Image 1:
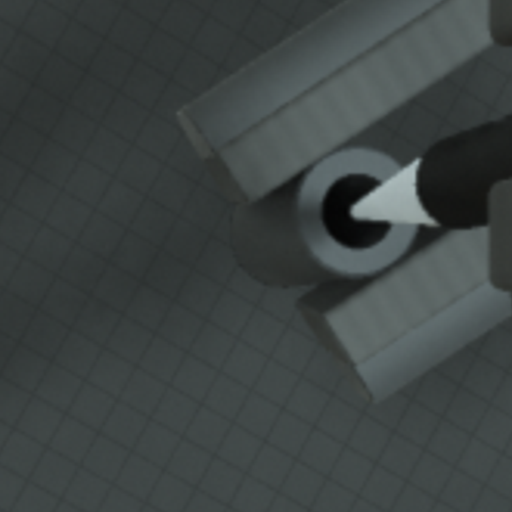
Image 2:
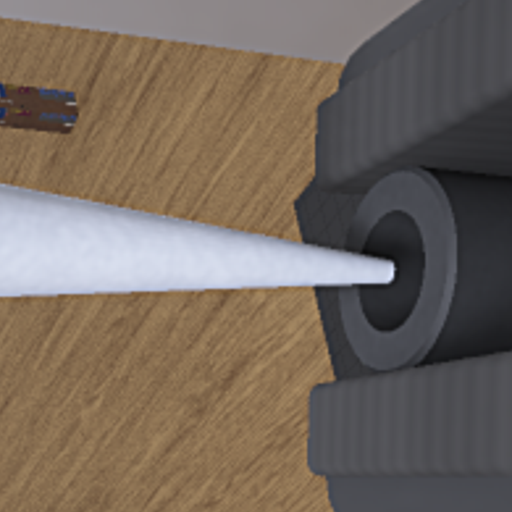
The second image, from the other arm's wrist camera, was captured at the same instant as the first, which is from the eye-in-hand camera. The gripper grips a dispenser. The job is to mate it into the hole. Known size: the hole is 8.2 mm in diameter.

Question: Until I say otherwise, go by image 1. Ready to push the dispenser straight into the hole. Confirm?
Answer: Yes. It's lined up and straight, so slide it straight in.
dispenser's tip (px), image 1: (358, 211)
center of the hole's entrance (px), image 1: (357, 211)
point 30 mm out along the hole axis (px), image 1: (450, 185)
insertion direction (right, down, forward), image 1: [-0.18, -0.02, 0.98]
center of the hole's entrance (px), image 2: (390, 271)
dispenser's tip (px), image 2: (388, 271)
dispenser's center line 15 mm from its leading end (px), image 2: (185, 255)
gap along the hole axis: 0.2 mm
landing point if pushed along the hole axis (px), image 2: (390, 271)
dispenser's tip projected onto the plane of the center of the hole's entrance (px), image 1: (357, 211)
